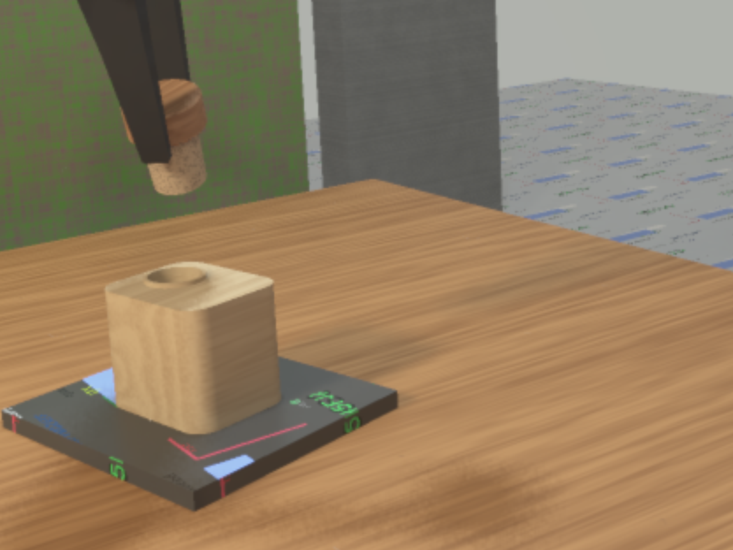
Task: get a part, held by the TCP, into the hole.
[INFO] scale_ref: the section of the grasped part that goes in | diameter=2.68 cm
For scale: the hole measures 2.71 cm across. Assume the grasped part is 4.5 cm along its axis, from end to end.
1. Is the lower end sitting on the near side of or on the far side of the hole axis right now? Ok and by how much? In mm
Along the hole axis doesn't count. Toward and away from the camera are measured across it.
Can't tell exactly from this view: probably between 10.0 mm to the near side and 3.0 mm to the far side. A closer look or another angle would help.

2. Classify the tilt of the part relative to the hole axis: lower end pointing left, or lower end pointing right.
Right

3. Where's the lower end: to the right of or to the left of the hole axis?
Right

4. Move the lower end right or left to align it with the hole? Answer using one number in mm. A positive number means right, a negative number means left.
-6.4

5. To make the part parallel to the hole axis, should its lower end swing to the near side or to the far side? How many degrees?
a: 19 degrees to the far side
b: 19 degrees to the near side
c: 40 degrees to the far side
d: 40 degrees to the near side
b

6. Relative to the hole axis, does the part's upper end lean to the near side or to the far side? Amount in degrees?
Near side, 19 degrees

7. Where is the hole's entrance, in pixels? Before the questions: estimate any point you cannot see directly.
(174, 274)

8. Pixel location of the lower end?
(180, 180)

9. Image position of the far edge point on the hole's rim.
(174, 267)

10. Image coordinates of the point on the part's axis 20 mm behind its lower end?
(171, 144)

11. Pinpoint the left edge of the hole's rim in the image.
(147, 277)

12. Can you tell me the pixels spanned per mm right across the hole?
2.1

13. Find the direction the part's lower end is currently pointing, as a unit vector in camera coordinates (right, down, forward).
[0.15, 0.85, 0.50]

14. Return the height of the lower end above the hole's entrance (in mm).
48.1 mm

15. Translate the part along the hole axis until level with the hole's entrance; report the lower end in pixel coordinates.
(188, 277)

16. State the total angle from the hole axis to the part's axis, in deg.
20 degrees
